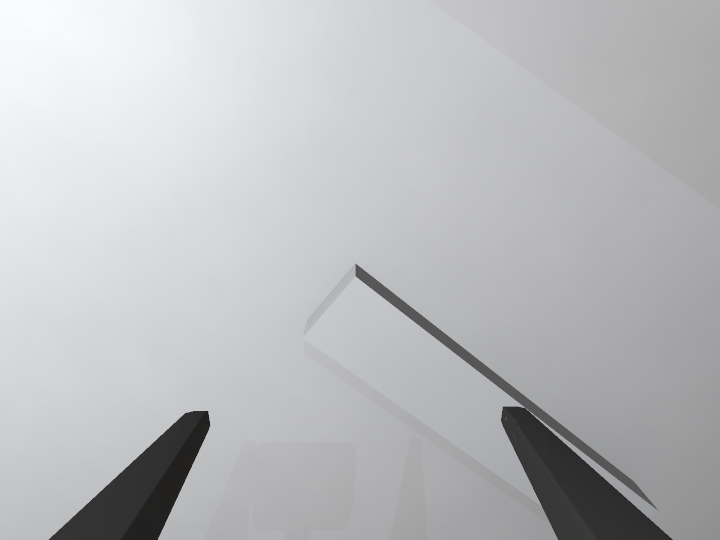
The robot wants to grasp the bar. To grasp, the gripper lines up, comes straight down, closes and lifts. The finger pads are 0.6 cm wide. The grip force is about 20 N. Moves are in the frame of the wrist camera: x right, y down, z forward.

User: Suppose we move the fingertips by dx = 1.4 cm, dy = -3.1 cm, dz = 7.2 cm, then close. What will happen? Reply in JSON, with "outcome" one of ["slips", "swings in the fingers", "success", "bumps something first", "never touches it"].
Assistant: {"outcome": "slips"}

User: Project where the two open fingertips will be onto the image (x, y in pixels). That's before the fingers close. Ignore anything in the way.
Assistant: (299, 294) and (475, 292)

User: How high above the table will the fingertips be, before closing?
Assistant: 1.1 cm

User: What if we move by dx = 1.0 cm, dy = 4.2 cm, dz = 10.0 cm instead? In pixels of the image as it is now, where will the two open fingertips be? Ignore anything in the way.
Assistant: (299, 422) and (452, 420)

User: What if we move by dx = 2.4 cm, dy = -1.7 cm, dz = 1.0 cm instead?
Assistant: (297, 352) and (565, 349)

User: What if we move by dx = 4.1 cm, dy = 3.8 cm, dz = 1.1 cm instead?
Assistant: (352, 522) and (616, 517)

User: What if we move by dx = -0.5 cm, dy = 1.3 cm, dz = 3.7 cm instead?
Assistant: (233, 413) and (452, 410)

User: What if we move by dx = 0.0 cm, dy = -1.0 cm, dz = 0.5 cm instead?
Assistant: (215, 379) and (495, 375)

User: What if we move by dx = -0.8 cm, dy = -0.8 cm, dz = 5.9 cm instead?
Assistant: (244, 349) and (433, 346)

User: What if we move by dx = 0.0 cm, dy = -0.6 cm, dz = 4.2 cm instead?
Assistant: (251, 360) and (462, 358)
